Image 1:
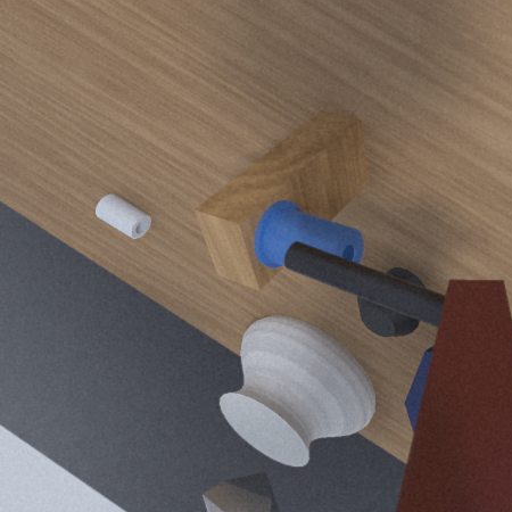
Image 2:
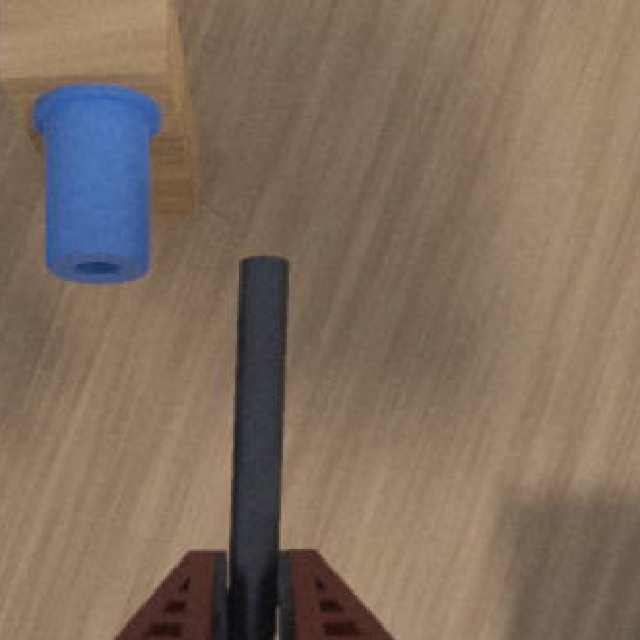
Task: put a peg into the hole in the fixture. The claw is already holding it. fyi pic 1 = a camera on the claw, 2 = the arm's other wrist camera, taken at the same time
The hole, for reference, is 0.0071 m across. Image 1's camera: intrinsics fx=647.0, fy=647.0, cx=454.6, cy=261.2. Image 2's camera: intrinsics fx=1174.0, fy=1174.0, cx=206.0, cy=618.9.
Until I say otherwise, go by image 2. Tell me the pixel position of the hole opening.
(98, 269)
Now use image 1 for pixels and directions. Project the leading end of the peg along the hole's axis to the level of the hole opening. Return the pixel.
(261, 244)
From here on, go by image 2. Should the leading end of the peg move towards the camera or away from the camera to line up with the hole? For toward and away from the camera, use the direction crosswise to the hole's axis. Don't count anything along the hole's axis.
Away
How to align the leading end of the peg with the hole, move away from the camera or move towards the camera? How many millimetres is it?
Away, 32 mm
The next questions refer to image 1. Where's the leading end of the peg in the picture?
(293, 255)
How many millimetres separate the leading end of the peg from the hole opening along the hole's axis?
9 mm
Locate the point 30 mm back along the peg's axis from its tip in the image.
(409, 298)
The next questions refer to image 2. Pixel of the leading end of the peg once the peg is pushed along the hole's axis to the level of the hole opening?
(264, 196)
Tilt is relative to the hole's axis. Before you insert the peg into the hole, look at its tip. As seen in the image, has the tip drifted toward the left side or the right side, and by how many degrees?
The right side, 3 degrees
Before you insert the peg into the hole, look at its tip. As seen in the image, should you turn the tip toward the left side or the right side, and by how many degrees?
The left side, 3 degrees
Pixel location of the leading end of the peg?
(264, 263)
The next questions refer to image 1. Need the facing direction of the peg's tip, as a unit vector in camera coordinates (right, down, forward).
[-0.90, -0.31, 0.31]
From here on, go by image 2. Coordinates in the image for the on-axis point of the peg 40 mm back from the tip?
(253, 555)
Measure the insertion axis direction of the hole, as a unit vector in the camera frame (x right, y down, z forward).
[-0.01, -1.00, 0.01]
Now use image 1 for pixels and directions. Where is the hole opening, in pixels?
(348, 256)
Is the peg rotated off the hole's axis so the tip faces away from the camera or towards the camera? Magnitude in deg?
Towards, 2 degrees
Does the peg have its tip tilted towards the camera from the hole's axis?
Yes
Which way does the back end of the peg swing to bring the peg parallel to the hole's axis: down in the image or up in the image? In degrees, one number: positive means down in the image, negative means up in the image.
-2
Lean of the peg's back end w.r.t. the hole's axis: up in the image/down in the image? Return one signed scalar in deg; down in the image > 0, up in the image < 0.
2
